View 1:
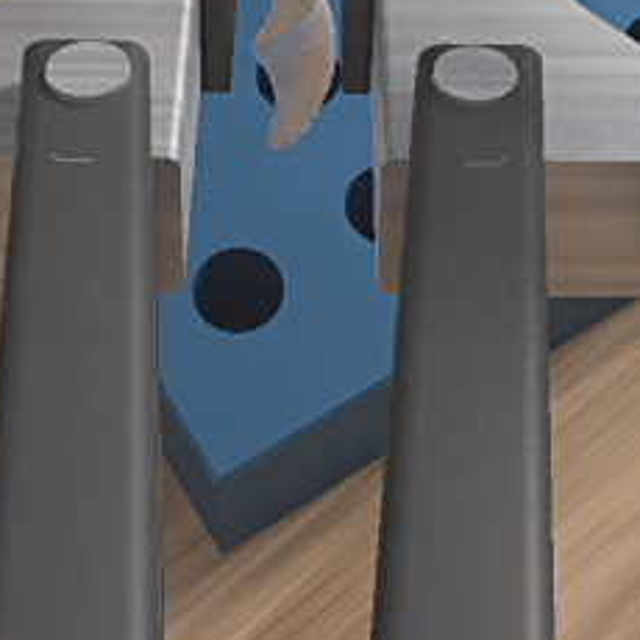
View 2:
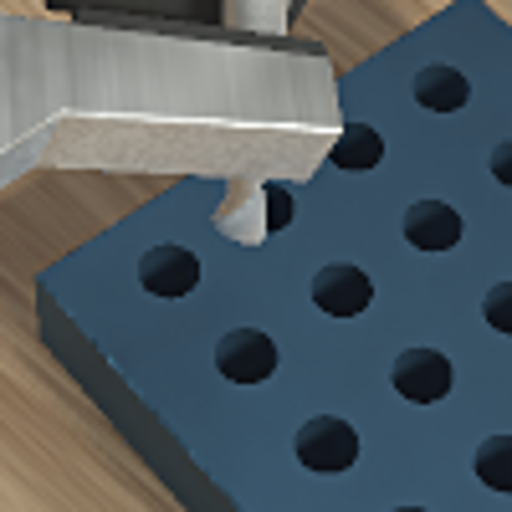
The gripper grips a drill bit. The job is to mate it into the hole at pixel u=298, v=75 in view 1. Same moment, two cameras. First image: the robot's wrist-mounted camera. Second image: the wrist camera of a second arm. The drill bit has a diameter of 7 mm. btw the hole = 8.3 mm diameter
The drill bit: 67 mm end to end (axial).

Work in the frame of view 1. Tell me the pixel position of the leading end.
[293, 119]
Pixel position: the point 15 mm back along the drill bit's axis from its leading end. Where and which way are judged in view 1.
[292, 25]
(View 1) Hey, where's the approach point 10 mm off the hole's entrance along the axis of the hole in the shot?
[298, 19]
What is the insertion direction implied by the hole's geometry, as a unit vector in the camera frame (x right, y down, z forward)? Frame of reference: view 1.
[-0.03, 0.62, 0.78]
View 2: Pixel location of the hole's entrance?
[341, 289]
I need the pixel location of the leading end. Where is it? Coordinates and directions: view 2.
[238, 229]
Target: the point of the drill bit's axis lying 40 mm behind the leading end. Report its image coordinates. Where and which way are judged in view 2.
[253, 35]
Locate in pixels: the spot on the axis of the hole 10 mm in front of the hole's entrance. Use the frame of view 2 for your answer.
[347, 250]
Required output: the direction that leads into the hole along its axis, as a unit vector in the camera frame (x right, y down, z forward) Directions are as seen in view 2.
[-0.02, 0.57, 0.82]
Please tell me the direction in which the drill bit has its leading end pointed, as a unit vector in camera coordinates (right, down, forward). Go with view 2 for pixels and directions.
[-0.02, 0.57, 0.82]
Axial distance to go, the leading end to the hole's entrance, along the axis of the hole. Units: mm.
17 mm
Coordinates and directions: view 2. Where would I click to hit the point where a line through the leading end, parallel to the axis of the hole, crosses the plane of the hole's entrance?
[233, 297]
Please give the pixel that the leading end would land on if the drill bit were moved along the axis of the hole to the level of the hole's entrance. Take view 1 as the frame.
[293, 209]
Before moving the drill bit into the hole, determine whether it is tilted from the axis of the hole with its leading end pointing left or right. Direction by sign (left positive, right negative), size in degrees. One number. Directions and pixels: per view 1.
0
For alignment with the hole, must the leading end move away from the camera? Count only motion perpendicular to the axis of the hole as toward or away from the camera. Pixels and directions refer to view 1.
yes
